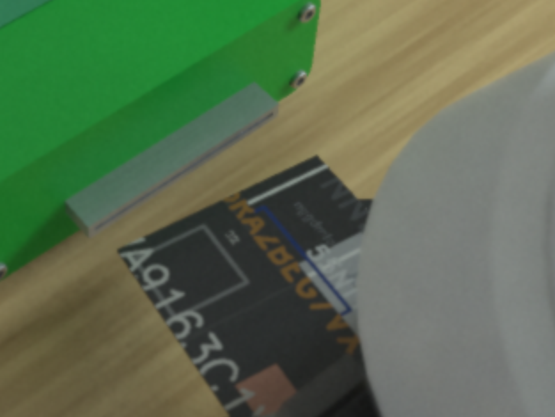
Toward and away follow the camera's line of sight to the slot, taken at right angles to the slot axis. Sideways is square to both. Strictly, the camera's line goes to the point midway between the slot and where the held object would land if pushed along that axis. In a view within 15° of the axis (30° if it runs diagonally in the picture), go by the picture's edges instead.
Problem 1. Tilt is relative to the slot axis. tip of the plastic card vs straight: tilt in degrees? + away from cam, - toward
+12°
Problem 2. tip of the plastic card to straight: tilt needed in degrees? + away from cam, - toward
-12°
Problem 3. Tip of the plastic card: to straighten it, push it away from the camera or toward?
Toward
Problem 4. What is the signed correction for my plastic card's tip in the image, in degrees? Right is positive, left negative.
-5°
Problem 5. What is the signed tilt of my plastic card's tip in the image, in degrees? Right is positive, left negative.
5°
